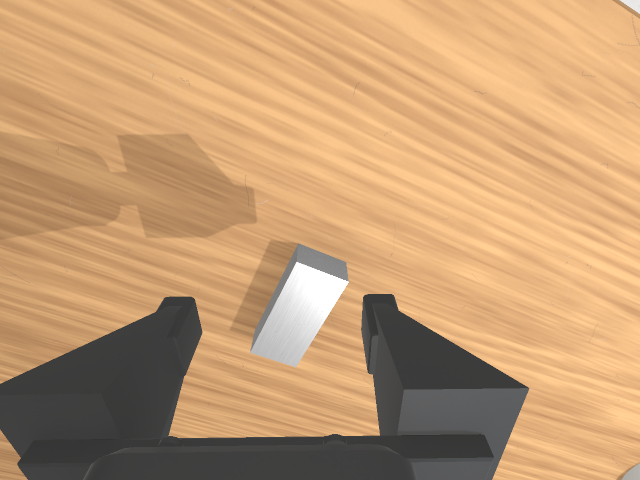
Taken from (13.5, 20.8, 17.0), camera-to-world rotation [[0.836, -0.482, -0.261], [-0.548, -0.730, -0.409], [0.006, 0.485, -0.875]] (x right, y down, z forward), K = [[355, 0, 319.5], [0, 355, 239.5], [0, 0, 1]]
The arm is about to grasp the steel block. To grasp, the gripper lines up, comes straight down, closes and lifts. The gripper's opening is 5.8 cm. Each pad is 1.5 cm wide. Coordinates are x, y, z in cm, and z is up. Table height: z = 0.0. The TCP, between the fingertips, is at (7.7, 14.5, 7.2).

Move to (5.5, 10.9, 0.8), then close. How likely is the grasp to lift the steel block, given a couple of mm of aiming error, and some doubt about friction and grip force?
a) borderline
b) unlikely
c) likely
c

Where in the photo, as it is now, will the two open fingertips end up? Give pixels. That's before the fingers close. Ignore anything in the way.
(244, 297) and (346, 296)

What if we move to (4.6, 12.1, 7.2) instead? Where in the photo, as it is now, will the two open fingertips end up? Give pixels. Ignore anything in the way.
(182, 385) and (324, 384)

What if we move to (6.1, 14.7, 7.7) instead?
(154, 341) and (319, 339)

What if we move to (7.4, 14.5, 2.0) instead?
(225, 247) and (345, 245)

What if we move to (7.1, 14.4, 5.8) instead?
(199, 299) and (345, 297)

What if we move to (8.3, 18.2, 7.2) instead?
(130, 229) and (317, 226)

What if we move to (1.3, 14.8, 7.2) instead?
(72, 378) and (217, 376)

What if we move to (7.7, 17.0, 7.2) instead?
(146, 266) and (323, 264)

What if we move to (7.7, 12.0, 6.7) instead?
(244, 347) and (391, 345)
